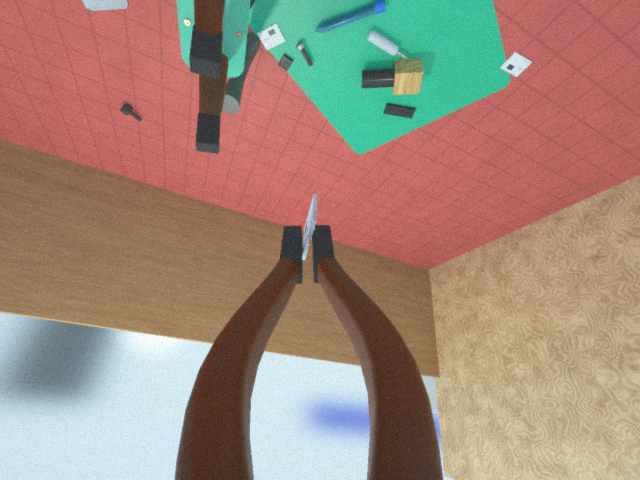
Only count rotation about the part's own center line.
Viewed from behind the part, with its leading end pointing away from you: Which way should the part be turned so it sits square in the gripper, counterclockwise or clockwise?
counterclockwise
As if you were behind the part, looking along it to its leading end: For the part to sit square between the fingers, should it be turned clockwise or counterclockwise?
counterclockwise
